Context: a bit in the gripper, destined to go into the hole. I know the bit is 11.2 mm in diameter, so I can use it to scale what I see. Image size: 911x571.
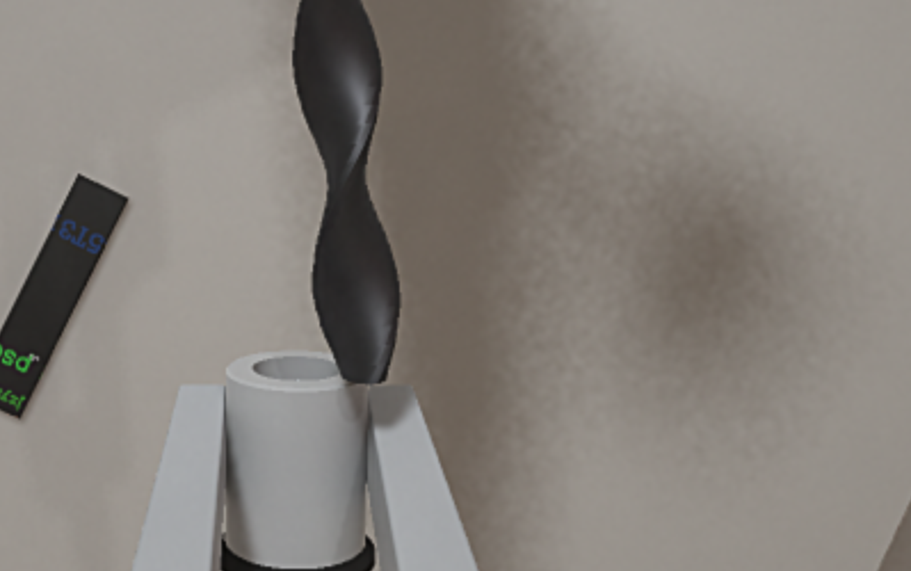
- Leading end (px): (363, 377)
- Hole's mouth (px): (297, 368)
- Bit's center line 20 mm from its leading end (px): (350, 222)
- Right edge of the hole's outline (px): (343, 369)
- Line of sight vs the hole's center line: 75°
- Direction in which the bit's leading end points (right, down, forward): [0.09, 0.99, 0.07]
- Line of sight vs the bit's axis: 80°
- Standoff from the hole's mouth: 1.8 mm
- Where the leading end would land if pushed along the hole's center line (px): (363, 390)

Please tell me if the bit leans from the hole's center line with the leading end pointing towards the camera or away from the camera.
Towards

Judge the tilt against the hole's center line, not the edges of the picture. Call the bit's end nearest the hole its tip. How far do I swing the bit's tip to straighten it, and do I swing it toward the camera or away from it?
6°, away from the camera

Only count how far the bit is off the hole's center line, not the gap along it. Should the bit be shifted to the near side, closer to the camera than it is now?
No

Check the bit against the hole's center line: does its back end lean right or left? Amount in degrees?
6° left

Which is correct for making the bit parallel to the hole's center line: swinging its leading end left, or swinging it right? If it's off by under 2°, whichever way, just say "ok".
Left
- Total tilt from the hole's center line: 9°
